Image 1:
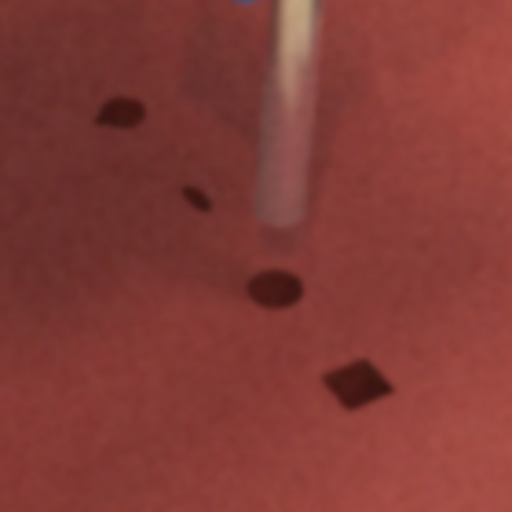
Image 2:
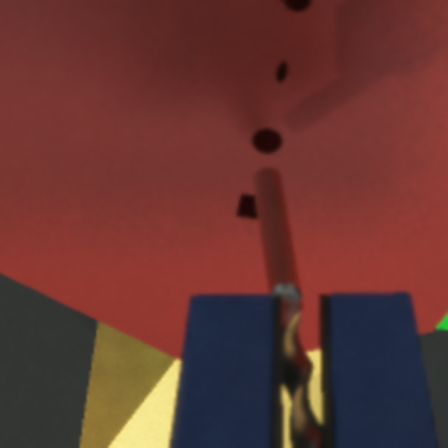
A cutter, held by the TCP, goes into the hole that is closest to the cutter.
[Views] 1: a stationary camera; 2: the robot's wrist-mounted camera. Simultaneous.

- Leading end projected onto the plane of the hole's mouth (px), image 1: [275, 289]
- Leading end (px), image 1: [278, 214]
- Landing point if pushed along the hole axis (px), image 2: [267, 141]
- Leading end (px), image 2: [266, 177]
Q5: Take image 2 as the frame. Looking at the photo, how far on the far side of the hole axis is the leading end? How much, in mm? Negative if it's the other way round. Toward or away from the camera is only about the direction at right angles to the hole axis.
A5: 0.0
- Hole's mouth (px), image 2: [267, 141]
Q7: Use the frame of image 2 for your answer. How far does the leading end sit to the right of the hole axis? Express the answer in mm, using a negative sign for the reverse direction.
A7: 0.0
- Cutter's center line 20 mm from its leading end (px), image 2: [282, 276]
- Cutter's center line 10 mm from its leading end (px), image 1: [288, 107]
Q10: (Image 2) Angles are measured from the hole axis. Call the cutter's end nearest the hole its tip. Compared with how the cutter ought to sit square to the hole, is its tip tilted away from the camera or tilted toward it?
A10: Away from the camera
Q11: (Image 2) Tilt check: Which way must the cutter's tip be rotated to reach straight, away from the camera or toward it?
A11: The tip must be rotated 3° toward the camera.
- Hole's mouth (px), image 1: [275, 289]
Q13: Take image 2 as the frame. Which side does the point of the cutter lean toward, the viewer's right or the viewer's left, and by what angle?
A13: The viewer's left, 6°
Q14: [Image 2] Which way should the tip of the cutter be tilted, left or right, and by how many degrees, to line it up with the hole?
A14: Right, 6 degrees
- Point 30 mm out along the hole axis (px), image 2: [265, 295]
